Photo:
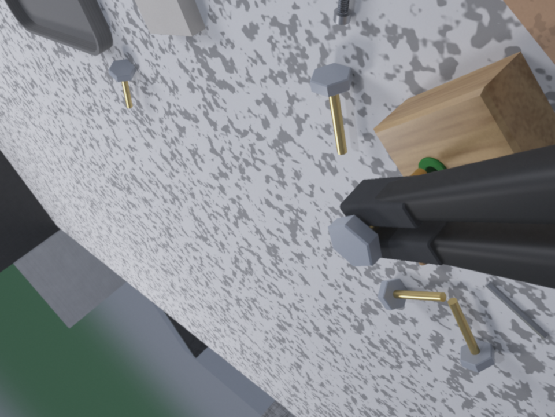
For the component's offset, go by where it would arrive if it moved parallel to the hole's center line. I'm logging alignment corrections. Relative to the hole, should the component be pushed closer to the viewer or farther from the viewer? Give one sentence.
It should be pushed farther from the viewer.
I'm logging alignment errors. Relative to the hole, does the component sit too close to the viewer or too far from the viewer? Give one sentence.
It sits too close to the viewer.
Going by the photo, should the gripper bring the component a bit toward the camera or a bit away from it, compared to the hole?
A bit away from the camera, 1.4 mm.
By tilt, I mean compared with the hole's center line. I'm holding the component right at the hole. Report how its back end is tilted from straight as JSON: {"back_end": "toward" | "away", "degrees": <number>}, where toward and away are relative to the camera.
{"back_end": "toward", "degrees": 2}
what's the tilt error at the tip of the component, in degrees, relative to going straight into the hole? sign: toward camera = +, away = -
-2°
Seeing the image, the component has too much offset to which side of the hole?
The left
